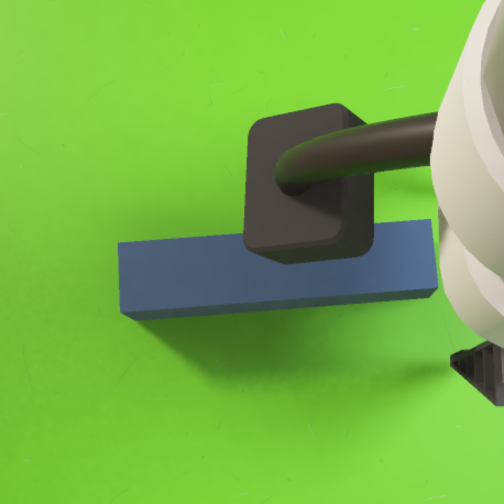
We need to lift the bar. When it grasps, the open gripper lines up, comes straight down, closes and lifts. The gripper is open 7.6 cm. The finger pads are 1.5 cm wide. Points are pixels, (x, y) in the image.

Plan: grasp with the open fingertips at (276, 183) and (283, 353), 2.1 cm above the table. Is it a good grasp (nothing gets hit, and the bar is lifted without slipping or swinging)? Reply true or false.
true
